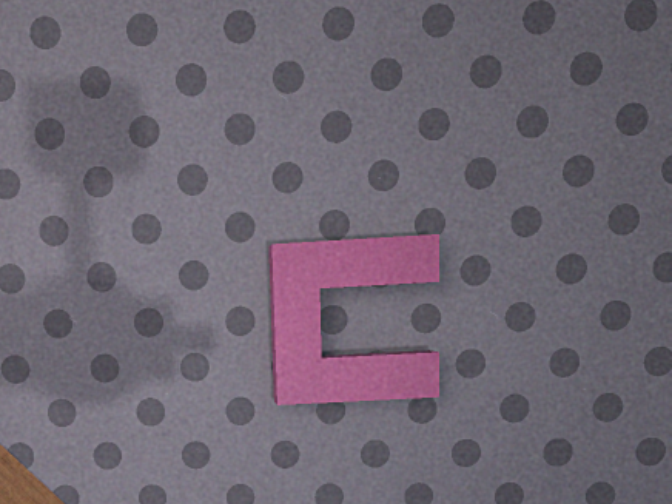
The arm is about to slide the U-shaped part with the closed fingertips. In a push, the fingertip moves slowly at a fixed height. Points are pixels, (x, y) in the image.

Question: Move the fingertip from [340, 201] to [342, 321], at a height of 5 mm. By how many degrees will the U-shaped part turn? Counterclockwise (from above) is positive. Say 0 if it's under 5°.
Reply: 0
